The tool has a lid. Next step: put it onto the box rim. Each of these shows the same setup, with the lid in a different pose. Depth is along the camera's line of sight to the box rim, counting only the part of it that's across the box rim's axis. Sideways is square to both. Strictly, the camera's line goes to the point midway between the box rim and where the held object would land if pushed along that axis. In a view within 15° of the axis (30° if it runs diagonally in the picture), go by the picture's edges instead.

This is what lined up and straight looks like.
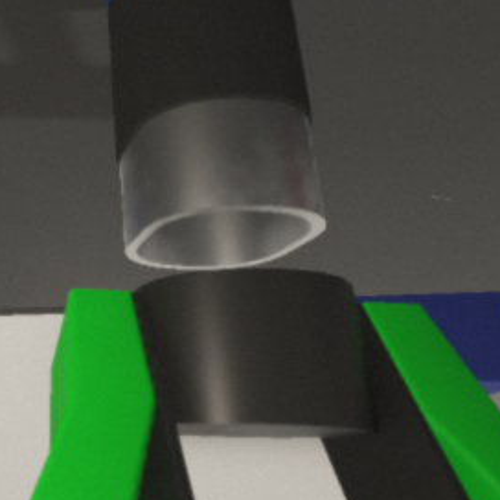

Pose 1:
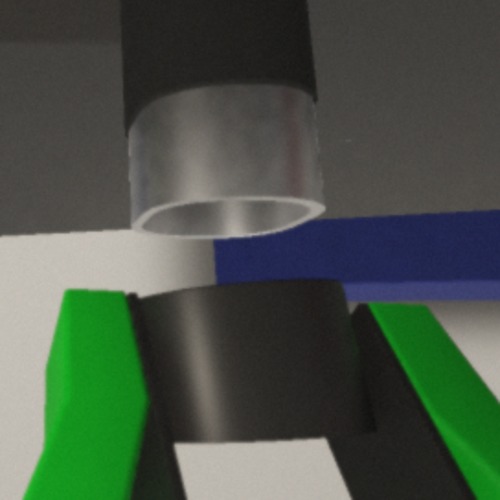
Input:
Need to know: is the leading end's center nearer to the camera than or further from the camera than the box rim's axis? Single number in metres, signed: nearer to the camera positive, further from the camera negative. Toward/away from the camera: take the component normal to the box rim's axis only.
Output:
0.0031
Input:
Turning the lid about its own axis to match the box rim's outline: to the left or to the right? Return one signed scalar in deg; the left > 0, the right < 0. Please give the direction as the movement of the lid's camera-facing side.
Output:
-0.5
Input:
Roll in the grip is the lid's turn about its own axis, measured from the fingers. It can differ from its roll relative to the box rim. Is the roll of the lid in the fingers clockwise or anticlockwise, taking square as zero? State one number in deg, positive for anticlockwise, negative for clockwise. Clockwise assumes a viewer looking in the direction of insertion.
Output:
6.9
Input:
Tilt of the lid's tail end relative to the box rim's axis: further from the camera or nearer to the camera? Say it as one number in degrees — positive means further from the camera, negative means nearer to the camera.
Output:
-0.9
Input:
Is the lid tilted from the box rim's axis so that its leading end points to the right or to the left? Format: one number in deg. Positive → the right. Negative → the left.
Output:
-5.9
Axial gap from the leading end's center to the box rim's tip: 0.0137 m

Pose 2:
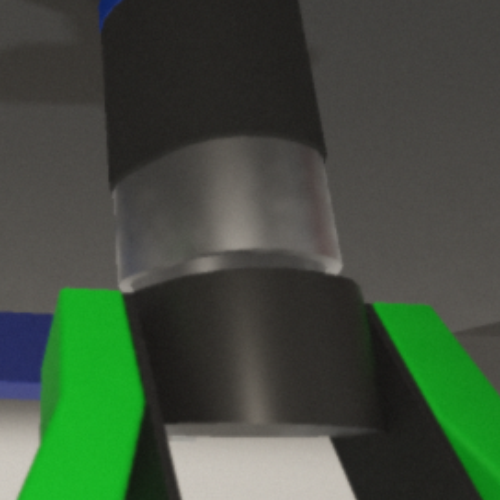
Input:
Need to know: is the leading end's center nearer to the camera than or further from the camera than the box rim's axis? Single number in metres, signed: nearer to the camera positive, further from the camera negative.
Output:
0.0000
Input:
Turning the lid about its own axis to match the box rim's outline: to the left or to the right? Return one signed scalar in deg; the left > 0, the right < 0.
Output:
-2.0
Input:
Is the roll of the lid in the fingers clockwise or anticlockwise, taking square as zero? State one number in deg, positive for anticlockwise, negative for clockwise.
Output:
-20.0
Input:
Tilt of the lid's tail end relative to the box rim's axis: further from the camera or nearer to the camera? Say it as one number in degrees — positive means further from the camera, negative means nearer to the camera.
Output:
-0.1
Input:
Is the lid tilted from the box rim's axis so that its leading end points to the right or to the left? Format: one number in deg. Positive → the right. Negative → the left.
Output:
-0.1
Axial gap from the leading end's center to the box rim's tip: 0.0033 m

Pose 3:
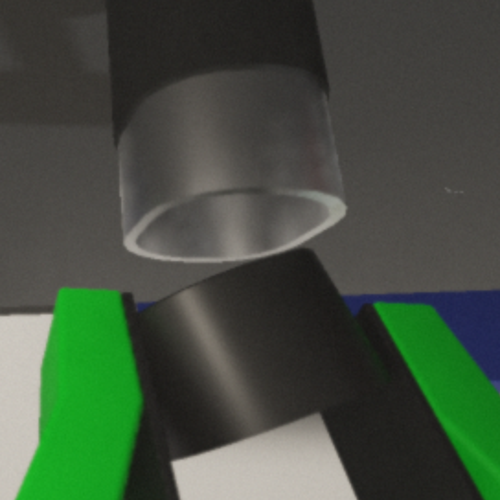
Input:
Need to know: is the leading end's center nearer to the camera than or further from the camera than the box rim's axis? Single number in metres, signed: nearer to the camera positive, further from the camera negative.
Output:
-0.0101
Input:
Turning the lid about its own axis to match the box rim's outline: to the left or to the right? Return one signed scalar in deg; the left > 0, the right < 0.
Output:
0.0
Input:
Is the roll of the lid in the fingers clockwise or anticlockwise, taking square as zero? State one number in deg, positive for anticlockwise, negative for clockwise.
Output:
0.8
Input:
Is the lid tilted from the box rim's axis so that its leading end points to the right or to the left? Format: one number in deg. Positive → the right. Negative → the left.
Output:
-21.2
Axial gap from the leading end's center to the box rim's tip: 0.0086 m

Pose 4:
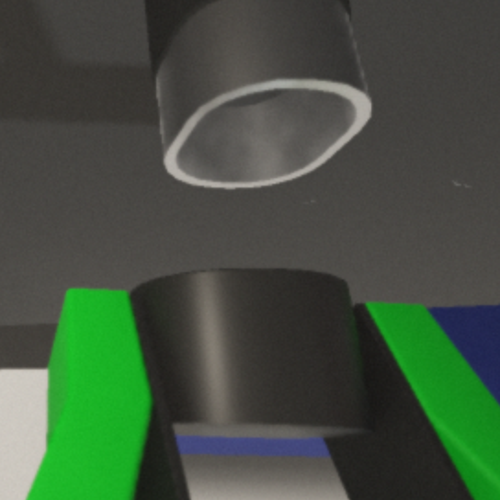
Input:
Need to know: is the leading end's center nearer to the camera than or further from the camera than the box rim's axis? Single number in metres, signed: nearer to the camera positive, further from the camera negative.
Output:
-0.0056
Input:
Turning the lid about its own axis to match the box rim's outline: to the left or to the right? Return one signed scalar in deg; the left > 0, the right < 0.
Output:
-7.1
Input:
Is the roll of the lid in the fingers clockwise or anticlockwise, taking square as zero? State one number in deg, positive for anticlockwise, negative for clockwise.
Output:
7.1
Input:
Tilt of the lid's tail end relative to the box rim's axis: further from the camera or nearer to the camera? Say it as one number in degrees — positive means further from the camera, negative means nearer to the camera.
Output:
4.4
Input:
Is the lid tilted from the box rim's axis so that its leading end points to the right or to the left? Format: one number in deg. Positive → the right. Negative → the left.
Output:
1.2
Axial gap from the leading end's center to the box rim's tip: 0.0252 m

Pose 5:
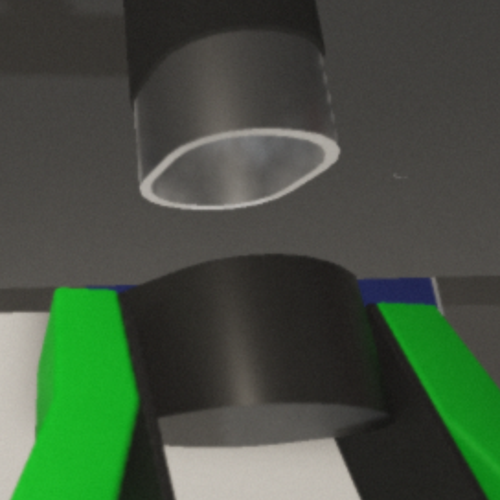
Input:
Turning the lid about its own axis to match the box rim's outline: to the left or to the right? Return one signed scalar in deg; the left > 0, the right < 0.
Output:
25.8
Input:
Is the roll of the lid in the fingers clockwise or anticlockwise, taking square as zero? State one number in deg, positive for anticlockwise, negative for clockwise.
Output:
-30.2
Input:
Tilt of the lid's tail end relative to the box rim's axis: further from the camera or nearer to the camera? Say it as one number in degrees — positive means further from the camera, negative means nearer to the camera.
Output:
-6.0
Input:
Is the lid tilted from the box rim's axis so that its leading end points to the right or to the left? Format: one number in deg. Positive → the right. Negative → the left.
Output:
-3.0
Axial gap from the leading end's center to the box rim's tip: 0.0221 m
